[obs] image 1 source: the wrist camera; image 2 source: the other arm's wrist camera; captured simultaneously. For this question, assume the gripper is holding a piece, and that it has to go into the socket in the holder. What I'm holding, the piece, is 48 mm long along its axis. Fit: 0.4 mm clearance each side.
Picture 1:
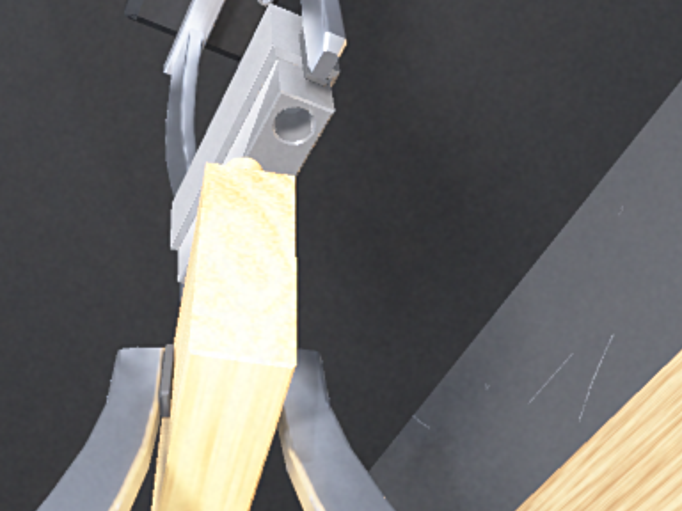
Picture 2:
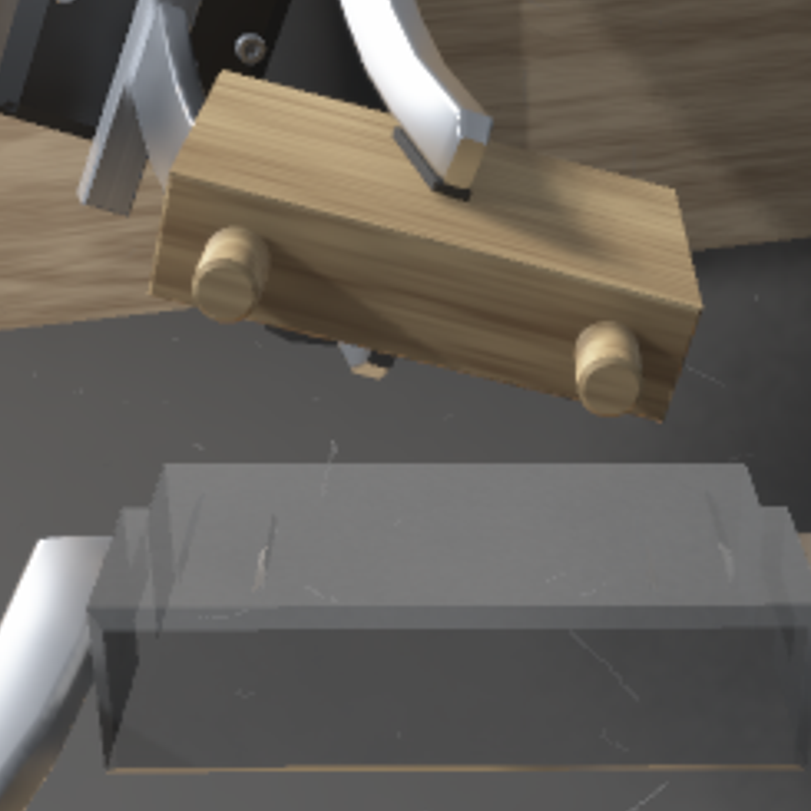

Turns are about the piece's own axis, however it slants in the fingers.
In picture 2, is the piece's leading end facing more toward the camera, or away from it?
toward

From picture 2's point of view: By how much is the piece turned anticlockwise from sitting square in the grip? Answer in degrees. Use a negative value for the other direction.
9
